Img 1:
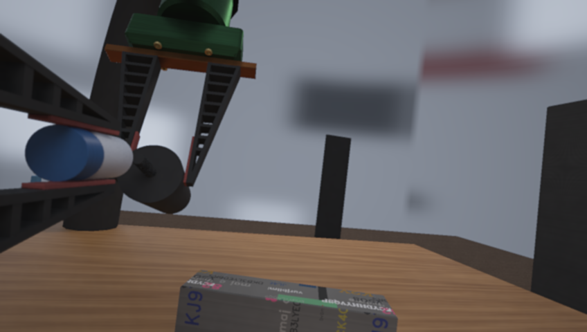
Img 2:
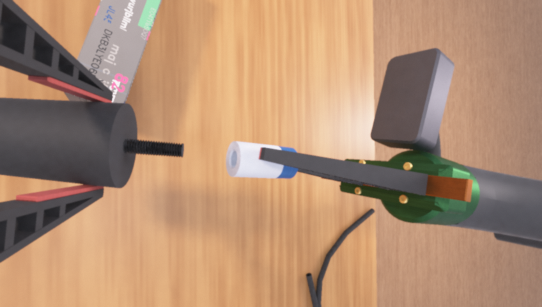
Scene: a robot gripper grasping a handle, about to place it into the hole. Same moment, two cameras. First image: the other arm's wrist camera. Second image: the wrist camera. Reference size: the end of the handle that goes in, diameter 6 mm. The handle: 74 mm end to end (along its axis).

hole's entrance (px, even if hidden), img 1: [110, 157]
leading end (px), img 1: [137, 158]
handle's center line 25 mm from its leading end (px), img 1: [152, 174]
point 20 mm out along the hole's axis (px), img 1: [131, 158]
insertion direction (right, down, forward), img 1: [0.16, 0.00, -0.99]
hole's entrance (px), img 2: [232, 158]
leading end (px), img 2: [183, 150]
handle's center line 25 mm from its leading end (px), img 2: [115, 145]
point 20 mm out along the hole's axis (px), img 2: [187, 155]
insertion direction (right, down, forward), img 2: [0.84, 0.08, 0.53]
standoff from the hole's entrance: 22.1 mm
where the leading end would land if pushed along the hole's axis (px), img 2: [233, 154]
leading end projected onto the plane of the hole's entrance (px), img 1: [116, 156]

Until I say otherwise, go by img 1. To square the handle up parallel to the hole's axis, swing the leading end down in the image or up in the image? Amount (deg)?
20 deg down

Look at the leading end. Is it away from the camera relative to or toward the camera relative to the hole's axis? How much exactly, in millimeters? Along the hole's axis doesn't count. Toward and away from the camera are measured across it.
1.9 mm toward

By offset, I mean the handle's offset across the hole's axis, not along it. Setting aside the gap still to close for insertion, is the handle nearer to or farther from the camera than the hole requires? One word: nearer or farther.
nearer
